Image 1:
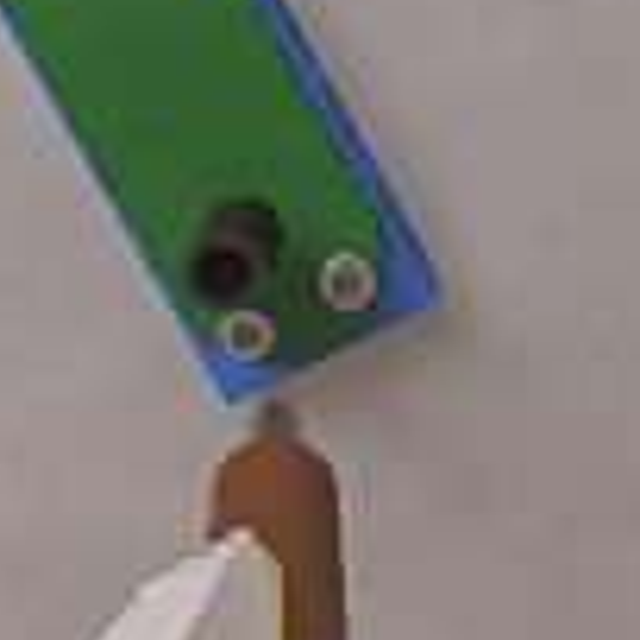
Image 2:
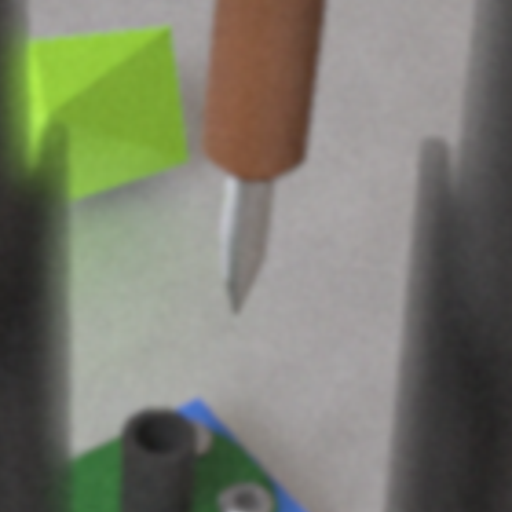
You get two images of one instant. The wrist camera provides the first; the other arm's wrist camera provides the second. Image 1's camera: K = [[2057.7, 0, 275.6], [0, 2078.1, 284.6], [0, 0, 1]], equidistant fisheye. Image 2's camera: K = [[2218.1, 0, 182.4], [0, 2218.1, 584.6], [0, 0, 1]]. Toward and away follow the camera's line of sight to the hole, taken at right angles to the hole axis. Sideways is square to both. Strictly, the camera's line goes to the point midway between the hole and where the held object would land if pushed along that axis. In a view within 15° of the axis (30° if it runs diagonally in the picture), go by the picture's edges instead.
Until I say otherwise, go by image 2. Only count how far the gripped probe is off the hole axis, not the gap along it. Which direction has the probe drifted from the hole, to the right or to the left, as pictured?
It has drifted to the right.
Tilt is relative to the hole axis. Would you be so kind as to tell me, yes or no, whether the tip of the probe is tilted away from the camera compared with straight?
No
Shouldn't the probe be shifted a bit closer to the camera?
Yes
